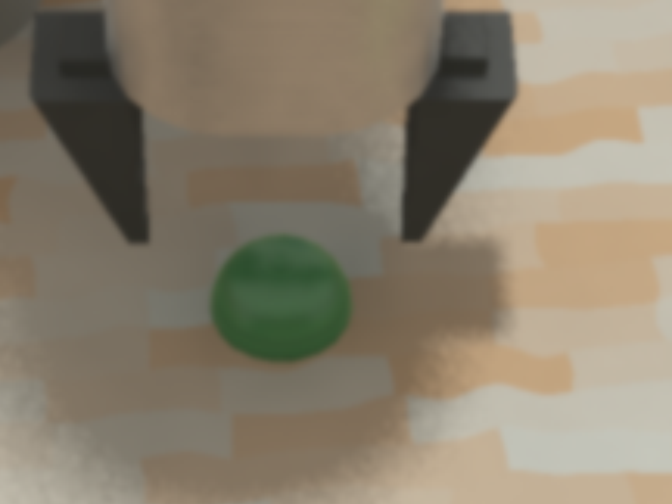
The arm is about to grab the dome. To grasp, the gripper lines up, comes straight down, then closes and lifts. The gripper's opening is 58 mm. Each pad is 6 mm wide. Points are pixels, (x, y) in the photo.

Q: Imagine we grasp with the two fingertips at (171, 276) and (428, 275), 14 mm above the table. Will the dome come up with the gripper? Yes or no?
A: No
